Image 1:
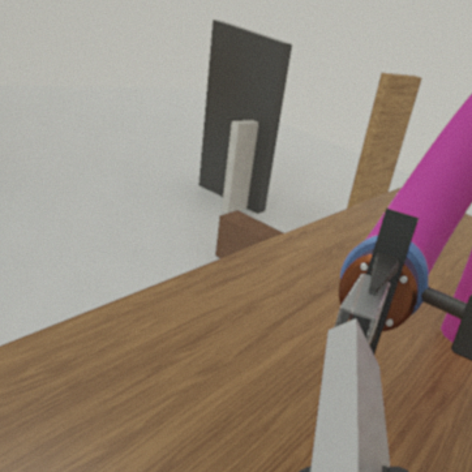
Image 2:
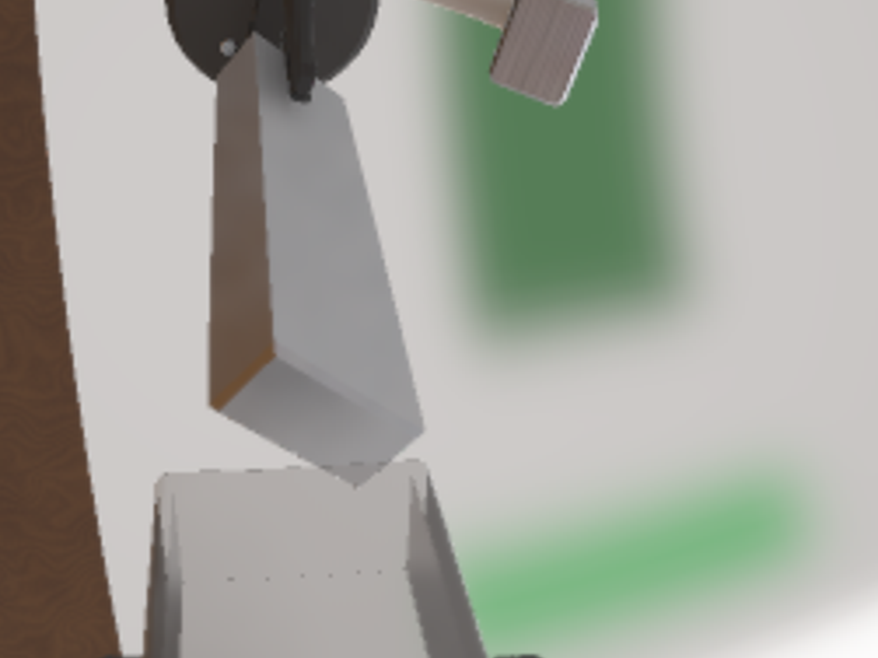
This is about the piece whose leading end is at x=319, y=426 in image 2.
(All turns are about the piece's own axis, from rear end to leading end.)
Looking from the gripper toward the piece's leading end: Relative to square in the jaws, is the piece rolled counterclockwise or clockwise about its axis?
Counterclockwise
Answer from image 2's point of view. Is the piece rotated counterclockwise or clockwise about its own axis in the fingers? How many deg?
24 deg clockwise
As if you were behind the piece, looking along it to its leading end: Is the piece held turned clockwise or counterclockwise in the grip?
Counterclockwise
